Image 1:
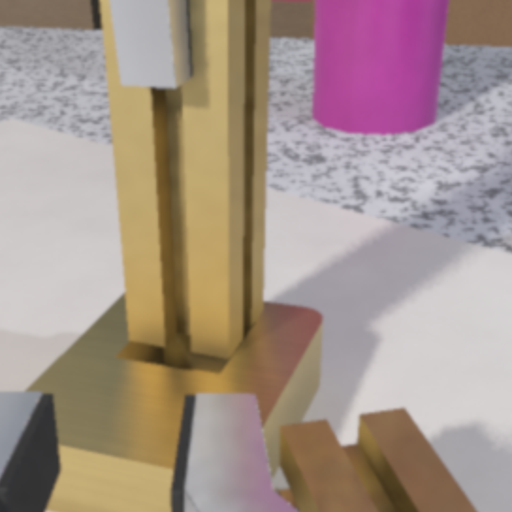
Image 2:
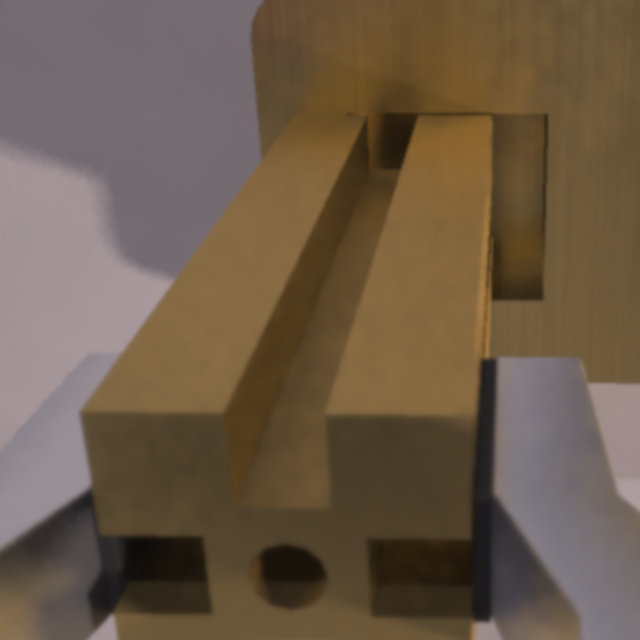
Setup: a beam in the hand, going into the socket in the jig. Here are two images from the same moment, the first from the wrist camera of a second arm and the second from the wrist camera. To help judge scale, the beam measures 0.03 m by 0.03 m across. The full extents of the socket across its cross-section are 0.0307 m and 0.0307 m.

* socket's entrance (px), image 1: [187, 339]
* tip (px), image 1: [198, 324]
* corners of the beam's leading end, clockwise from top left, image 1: [171, 293], [263, 309], [229, 359], [129, 340]
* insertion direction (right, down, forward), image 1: [0.03, 0.81, 0.59]
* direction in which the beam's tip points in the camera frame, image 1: [0.01, 0.80, 0.60]
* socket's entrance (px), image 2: [448, 210]
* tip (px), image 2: [396, 210]
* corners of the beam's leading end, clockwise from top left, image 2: [294, 114], [491, 115], [491, 300], [307, 299]
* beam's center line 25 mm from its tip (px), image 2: [380, 264]
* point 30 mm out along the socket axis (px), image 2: [438, 280]
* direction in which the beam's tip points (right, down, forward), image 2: [0.03, -0.45, 0.89]
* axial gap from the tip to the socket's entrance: 0.0005 m
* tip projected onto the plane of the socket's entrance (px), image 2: [396, 209]
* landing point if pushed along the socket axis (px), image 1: [198, 325]
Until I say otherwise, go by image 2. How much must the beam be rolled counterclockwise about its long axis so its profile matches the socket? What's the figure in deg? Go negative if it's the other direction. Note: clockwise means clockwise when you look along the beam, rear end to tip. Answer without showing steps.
0
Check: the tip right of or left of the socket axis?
left
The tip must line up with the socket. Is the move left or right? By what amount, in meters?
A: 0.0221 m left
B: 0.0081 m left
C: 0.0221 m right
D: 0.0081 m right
D
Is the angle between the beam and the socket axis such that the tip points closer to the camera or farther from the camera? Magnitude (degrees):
1° farther
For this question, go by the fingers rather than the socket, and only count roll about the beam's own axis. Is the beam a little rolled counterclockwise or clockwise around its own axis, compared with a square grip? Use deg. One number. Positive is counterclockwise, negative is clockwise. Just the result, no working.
0
